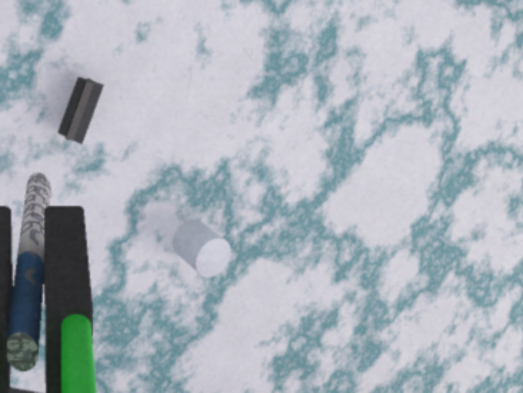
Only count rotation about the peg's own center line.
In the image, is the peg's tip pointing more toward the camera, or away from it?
Away
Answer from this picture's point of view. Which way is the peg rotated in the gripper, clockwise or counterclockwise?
Counterclockwise
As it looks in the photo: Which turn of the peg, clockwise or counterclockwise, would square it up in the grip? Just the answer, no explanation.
Clockwise
